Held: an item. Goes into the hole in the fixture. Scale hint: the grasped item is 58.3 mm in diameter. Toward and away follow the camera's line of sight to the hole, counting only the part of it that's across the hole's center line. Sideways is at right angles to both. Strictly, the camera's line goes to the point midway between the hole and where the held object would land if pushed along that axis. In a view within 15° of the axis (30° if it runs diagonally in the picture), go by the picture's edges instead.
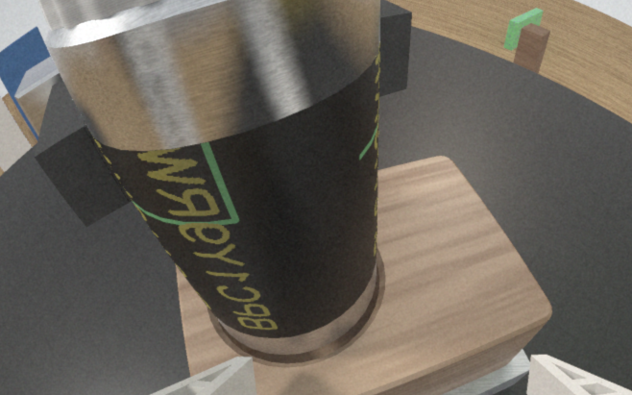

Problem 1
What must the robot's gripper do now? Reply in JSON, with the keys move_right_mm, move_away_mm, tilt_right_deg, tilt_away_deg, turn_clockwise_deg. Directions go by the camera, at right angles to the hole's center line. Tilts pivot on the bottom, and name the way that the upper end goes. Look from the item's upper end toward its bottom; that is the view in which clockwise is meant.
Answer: {"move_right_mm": 0.0, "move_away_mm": 0.6, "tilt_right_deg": 0, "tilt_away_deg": 0, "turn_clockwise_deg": 0}
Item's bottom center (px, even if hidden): (291, 276)
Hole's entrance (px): (292, 278)
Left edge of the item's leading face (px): (219, 302)
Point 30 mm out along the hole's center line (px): (274, 224)
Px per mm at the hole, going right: 2.8
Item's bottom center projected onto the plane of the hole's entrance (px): (292, 279)
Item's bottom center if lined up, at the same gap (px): (291, 275)
